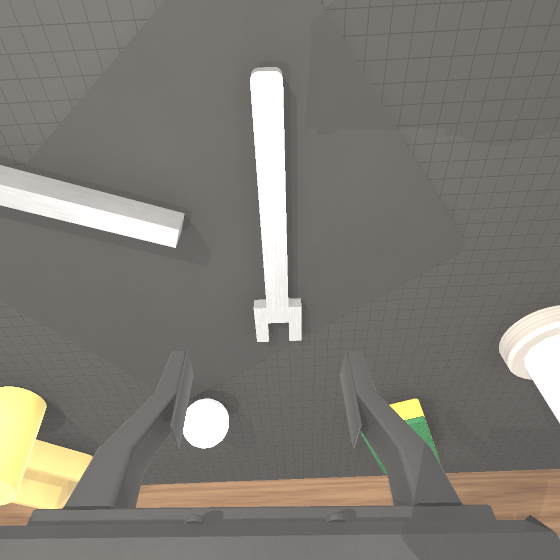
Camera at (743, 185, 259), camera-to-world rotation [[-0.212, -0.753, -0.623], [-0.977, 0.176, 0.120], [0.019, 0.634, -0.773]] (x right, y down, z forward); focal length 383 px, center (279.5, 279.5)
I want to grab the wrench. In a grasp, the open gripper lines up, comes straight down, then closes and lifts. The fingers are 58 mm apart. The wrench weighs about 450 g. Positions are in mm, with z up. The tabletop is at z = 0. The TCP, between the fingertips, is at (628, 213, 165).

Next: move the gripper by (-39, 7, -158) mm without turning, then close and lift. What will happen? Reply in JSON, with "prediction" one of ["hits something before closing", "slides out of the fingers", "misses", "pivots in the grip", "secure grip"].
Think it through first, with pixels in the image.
Open fingertips: (233, 230) and (309, 231)
Their height above the table: 7 mm
Way in: clear.
The fingers overlap it by 4 mm from their tips.
Width at the pads: 20 mm
Once gripped, the pads press on it head-on.
Weight: about 450 g
Center of mass: (274, 247), 16 mm horizontally from the middle of where it's gripped
The pads can hold that.
Answer: {"prediction": "secure grip"}
